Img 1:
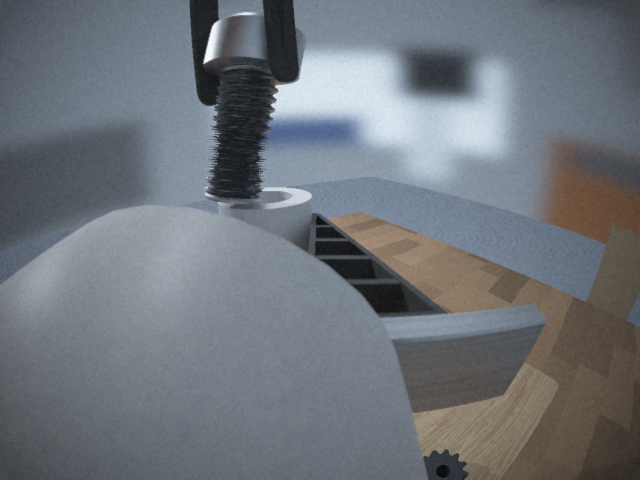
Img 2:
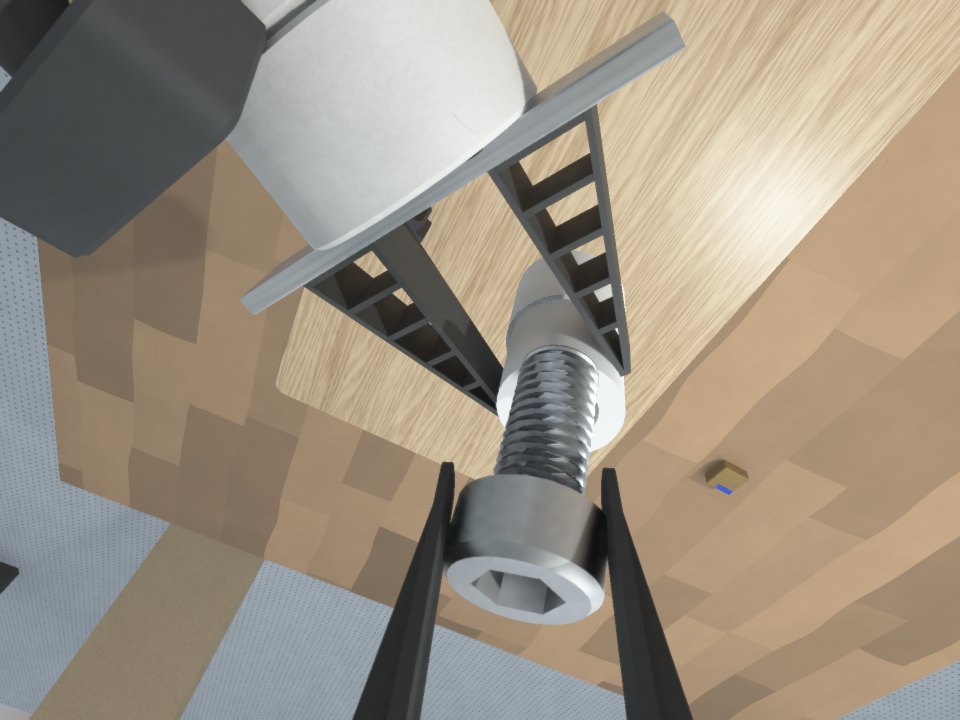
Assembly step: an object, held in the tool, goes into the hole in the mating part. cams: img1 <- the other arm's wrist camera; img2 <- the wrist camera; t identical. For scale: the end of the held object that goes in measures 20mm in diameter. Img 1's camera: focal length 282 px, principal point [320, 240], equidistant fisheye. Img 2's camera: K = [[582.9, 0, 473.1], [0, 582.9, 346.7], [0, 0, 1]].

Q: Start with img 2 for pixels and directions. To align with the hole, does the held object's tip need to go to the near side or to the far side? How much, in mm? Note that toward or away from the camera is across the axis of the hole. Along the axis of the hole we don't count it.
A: 15 mm to the far side
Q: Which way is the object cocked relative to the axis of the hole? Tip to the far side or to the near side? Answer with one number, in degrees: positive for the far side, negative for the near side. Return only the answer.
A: -10
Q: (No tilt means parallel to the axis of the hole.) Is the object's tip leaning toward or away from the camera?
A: It's leaning toward the camera.
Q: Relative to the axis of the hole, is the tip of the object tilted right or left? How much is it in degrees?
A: 4 deg right
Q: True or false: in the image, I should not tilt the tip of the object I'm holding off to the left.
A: False
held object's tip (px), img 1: [233, 198]
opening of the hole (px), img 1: [264, 196]
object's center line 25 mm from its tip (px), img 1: [242, 121]
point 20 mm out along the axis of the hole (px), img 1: [262, 141]
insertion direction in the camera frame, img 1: [0.00, 0.93, 0.37]
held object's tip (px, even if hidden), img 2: [560, 370]
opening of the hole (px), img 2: [559, 410]
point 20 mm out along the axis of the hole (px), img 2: [554, 464]
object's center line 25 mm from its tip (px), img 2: [544, 452]
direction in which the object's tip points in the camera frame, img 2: [0.24, -0.70, 0.68]
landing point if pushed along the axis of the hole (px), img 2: [560, 364]
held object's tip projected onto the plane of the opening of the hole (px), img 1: [233, 206]
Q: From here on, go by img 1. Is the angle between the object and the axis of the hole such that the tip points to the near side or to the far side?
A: near side
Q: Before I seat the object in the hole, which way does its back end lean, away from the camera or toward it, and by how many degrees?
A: Away from the camera, by 4 degrees.
